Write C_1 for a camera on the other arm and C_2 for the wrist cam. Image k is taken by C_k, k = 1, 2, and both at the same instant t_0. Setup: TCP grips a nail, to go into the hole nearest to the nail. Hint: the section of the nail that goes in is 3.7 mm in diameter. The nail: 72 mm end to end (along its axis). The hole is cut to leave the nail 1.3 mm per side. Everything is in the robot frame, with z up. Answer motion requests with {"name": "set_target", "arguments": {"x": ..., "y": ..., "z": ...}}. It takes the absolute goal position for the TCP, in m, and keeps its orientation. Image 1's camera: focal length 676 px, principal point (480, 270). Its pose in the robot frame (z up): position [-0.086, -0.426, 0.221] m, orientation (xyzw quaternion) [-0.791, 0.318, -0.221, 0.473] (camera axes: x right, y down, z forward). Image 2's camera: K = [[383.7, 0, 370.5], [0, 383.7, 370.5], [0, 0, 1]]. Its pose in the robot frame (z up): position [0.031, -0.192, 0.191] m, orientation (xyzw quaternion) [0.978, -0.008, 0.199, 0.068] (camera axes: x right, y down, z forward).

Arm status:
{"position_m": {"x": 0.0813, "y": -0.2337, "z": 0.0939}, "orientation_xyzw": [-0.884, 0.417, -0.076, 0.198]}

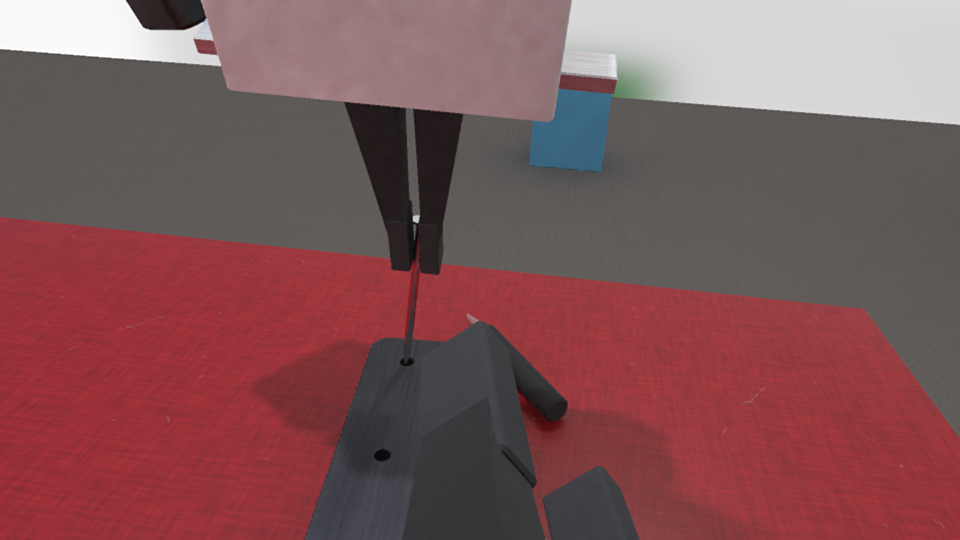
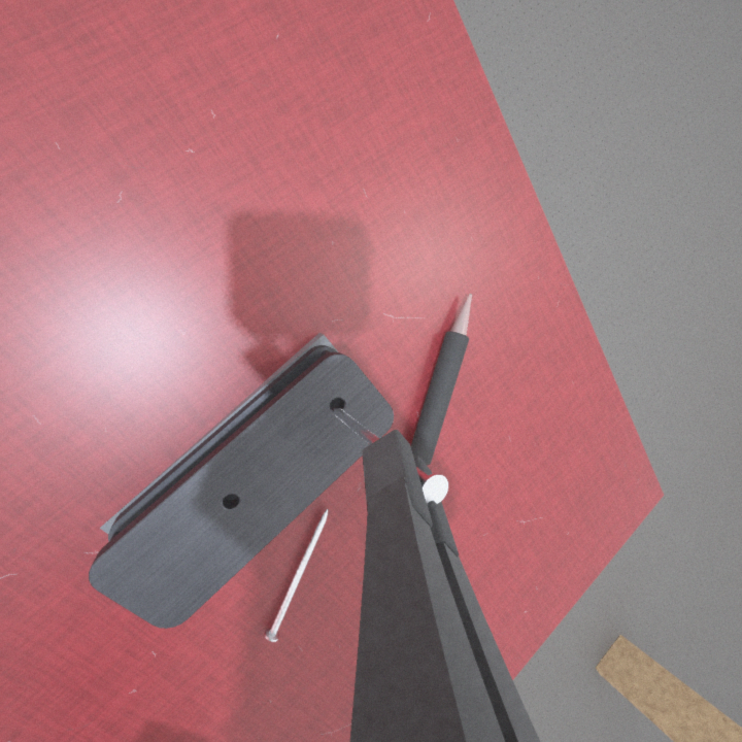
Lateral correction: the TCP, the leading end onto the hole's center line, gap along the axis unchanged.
{"name": "set_target", "arguments": {"x": 0.0830, "y": -0.2324, "z": 0.0941}}
